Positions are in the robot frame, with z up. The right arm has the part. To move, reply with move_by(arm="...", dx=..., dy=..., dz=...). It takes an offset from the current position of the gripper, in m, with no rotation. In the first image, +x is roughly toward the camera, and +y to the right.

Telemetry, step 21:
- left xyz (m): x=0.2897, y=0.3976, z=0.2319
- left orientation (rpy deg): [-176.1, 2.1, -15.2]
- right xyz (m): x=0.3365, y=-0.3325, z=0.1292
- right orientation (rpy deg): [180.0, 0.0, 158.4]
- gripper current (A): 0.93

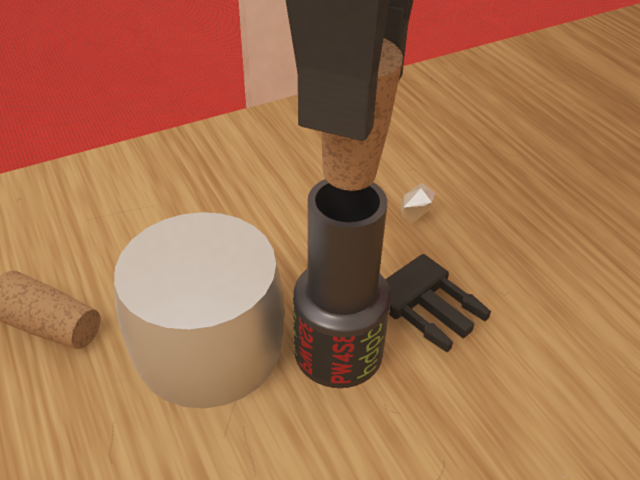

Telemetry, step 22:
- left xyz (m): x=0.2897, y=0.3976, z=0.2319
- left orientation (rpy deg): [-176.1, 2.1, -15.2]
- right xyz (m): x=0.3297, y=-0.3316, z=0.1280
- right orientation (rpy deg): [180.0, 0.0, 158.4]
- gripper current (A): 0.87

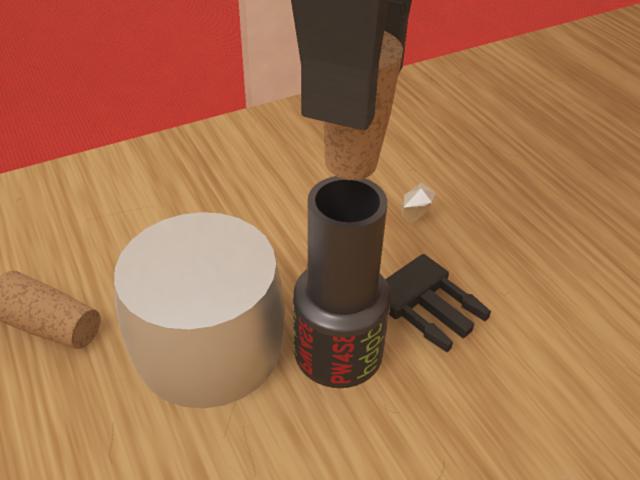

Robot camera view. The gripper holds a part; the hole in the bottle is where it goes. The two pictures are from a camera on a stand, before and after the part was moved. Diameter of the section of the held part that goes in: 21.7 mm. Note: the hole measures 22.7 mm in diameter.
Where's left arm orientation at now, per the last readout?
[-176.1, 2.1, -15.2]
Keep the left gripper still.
move_by(arm="left", dx=0.0000, dy=0.0000, dz=0.0000)
